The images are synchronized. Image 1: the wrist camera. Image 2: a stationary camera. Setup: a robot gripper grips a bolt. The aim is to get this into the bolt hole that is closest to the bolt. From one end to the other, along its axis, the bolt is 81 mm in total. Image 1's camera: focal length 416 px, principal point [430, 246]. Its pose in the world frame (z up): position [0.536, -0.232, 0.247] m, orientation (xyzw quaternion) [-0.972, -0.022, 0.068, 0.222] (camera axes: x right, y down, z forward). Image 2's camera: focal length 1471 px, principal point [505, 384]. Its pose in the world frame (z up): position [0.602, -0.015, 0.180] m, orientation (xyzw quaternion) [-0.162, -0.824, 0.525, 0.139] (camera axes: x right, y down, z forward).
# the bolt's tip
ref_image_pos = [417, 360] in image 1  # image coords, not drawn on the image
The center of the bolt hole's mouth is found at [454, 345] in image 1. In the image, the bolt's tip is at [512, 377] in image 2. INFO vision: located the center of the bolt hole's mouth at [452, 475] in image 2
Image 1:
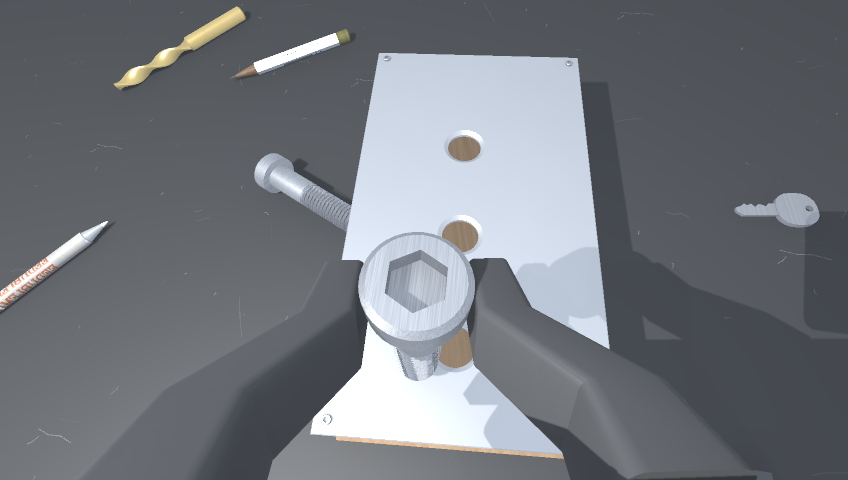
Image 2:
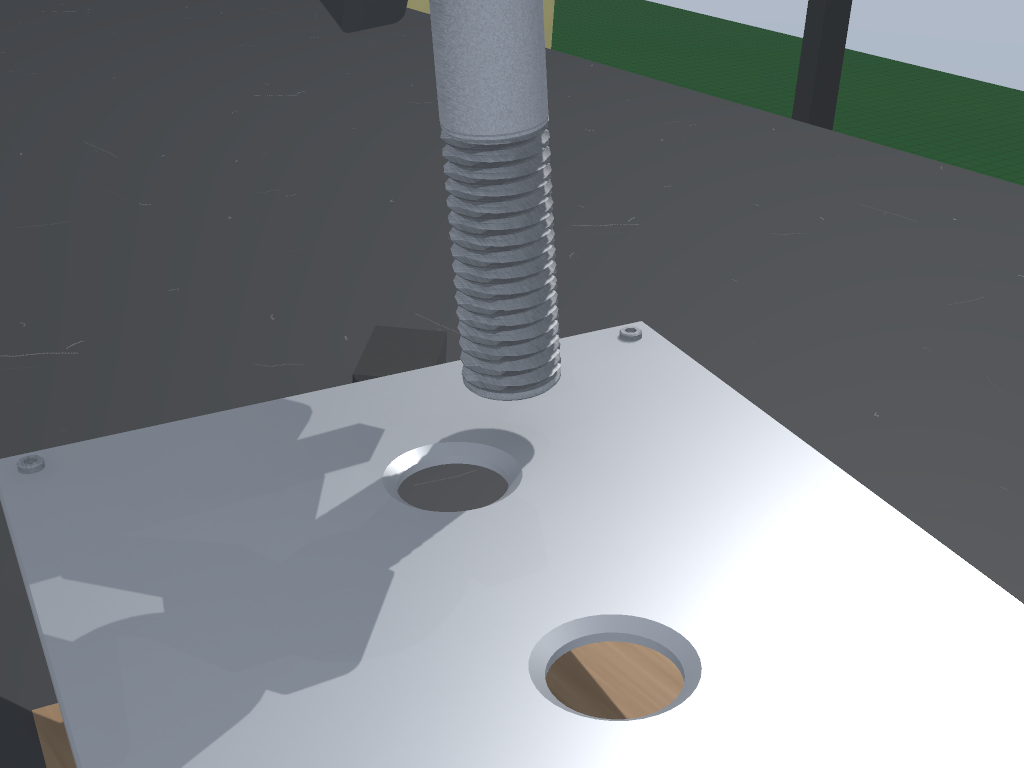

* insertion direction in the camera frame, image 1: [0.03, 0.43, 0.90]
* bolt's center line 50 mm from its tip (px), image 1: [417, 323]

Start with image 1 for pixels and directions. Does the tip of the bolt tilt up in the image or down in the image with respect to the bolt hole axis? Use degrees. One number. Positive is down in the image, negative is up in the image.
1

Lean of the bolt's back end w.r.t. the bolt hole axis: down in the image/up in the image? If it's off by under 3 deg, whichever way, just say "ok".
ok
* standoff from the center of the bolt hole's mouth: 9.5 mm

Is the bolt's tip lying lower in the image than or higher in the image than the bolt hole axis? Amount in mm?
lower, 7.4 mm

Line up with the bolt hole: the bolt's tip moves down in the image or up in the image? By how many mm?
up, 7.4 mm
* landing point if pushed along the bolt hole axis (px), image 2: [513, 431]
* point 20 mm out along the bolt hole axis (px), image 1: [456, 334]

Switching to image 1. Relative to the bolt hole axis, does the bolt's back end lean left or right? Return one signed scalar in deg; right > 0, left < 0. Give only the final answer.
3

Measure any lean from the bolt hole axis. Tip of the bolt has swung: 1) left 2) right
1
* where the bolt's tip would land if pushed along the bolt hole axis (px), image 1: [419, 364]
